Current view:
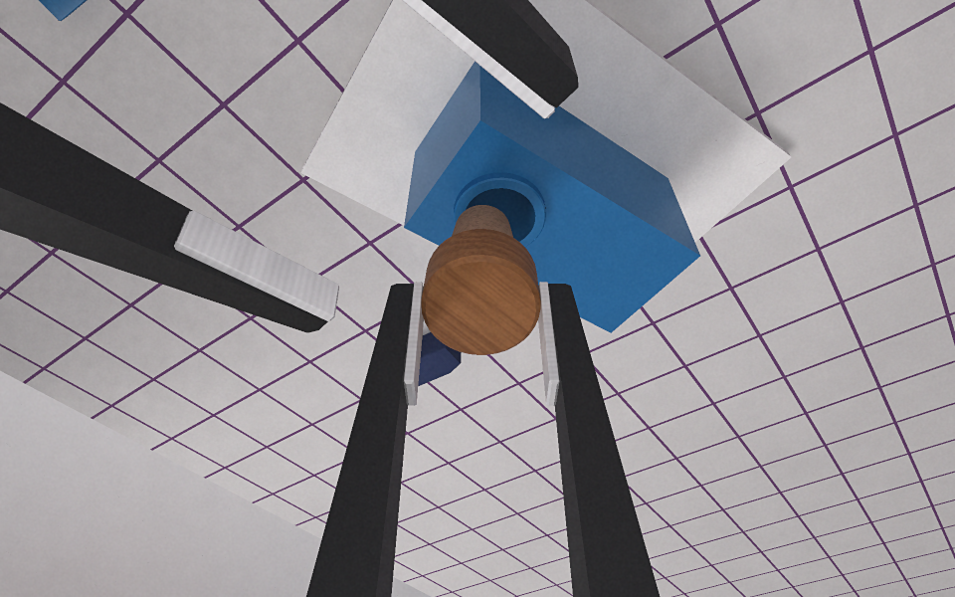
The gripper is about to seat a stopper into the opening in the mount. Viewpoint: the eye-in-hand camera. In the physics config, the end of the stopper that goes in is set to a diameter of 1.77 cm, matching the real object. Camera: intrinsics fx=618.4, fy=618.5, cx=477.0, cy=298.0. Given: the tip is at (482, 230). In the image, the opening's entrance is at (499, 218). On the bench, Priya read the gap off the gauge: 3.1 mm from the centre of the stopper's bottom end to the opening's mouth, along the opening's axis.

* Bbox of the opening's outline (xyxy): [464, 188, 535, 246]
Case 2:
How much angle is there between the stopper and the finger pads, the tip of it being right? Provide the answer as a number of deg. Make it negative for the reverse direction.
1
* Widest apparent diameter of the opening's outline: 71 px
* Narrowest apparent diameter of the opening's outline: 58 px
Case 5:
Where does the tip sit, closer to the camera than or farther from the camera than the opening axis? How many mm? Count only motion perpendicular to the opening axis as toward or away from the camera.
Farther, 1 mm
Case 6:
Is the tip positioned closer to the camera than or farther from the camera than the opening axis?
Farther
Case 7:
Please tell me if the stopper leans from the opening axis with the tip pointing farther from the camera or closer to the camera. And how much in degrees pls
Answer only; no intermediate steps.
Farther, 11 degrees
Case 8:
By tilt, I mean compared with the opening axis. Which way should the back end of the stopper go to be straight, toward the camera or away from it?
Away from the camera, by 11°.
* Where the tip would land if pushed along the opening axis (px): (482, 223)
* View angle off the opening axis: 36 degrees
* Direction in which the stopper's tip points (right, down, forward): [0.02, -0.53, 0.85]
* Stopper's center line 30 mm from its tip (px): (481, 291)
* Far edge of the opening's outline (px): (500, 246)
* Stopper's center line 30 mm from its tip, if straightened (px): (483, 311)
